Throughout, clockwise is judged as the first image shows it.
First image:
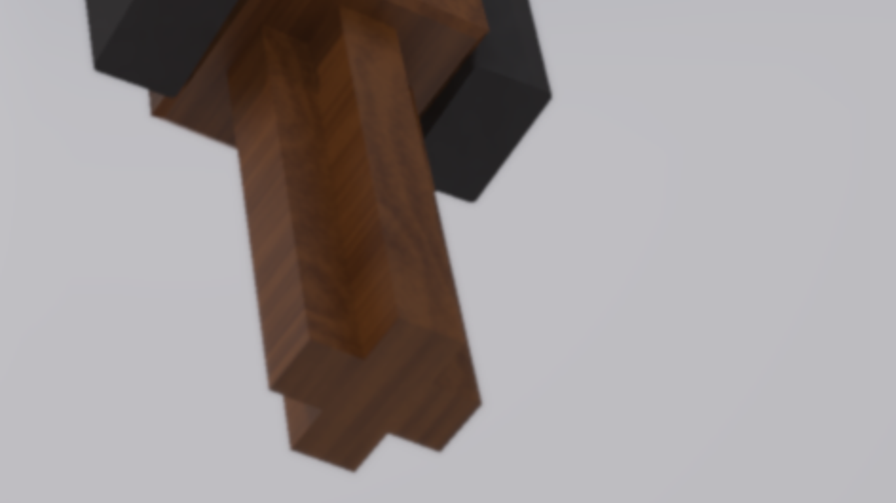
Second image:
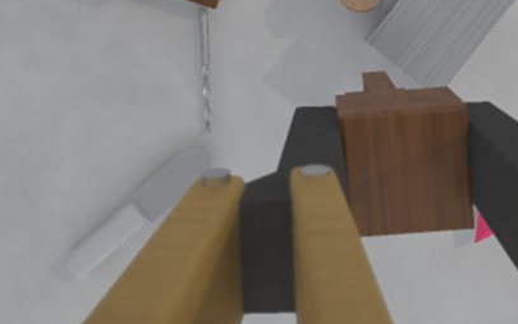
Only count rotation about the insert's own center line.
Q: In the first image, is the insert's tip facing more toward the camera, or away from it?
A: Toward

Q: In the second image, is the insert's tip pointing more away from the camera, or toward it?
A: Away

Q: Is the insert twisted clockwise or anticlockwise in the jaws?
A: Clockwise
